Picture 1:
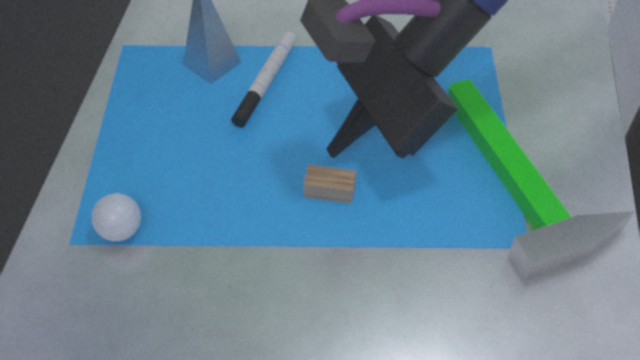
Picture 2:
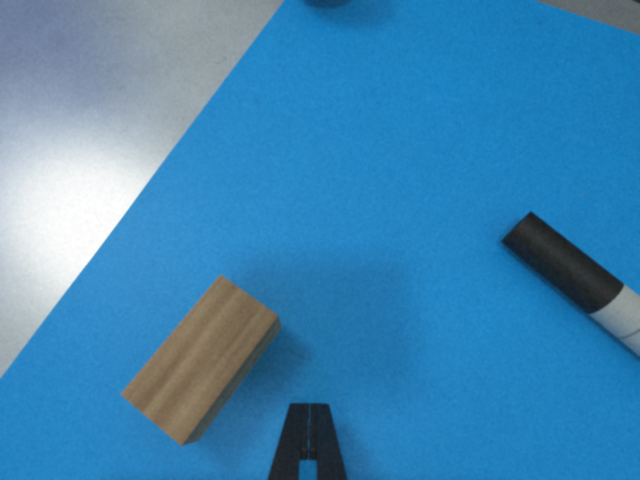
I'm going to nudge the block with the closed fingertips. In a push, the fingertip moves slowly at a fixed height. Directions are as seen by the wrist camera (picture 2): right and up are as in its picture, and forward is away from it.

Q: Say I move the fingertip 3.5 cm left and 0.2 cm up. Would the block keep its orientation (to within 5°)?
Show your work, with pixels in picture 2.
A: The push goes from [309, 407] to [199, 400].
In picture 2, it goes mostly left.
The center of mass is at [209, 357].
The push's line passes below the center of mass.
Pushing left, below the center of mass, turns it clockwise.
Answer: No.
